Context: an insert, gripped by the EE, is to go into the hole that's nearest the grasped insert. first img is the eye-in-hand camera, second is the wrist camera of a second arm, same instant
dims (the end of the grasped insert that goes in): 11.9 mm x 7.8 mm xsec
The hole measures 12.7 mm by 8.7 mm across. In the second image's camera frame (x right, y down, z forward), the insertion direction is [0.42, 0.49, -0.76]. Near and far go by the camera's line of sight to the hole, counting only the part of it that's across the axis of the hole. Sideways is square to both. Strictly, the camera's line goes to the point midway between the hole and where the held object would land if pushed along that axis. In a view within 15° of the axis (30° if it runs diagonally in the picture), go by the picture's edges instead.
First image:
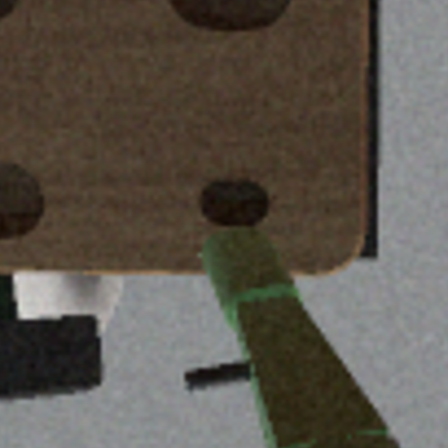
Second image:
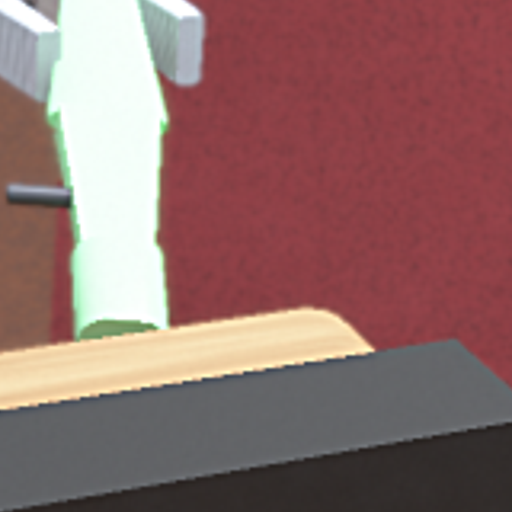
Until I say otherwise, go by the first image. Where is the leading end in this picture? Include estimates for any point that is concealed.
(235, 248)

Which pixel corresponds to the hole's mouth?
(234, 203)

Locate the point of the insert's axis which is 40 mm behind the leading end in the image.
(311, 410)

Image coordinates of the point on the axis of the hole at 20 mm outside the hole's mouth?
(221, 244)

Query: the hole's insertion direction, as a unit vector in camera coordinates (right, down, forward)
[0.07, -0.26, 0.96]

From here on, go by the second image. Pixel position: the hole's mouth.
(175, 428)

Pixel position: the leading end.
(122, 342)

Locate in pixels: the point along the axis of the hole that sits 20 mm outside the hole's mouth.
(108, 350)

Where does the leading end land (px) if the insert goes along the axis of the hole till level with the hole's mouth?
(194, 424)

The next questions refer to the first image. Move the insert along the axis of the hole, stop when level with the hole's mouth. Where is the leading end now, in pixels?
(247, 203)

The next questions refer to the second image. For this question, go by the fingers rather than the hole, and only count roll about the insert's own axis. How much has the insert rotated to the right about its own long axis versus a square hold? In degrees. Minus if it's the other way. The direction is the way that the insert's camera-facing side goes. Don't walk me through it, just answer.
-3

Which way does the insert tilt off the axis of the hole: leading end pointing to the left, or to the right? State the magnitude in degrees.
left, 23°

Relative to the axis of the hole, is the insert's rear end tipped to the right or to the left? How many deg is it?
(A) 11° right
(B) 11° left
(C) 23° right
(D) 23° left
C

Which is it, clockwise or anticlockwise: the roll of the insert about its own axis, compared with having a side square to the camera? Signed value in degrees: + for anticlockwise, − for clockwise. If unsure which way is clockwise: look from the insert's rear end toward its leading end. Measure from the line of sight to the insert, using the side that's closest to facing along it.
9

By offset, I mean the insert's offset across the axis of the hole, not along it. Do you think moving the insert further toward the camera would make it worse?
No

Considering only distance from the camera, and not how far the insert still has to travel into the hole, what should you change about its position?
Move it closer to the camera

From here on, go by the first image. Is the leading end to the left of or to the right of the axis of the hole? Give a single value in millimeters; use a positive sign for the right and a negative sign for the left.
2
